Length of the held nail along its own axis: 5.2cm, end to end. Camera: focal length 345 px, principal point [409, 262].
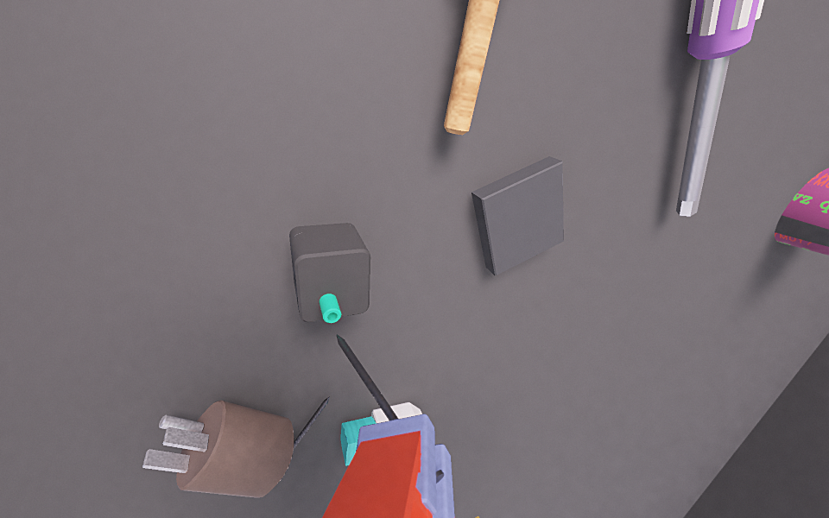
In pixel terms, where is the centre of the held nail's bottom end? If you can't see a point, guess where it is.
[336, 334]

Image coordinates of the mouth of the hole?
[332, 316]

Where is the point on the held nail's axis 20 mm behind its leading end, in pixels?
[367, 380]

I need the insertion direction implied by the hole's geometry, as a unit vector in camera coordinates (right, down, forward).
[-0.35, -0.49, 0.80]

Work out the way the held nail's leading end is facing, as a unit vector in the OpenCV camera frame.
[-0.57, -0.52, 0.63]

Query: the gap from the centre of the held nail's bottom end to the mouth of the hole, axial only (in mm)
2.9

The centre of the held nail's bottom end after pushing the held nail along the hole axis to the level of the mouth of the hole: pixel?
[335, 328]

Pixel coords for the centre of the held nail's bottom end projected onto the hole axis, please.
[334, 322]

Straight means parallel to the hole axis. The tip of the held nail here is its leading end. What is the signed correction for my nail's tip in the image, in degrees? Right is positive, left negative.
14°

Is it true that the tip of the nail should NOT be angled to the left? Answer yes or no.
yes

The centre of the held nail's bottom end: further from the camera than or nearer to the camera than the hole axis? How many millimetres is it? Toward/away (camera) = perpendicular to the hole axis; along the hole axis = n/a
5.4 mm further

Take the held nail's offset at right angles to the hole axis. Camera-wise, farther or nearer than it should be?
Farther

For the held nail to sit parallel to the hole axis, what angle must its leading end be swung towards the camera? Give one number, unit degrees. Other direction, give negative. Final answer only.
-8

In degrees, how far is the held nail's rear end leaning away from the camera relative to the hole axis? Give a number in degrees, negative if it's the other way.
8
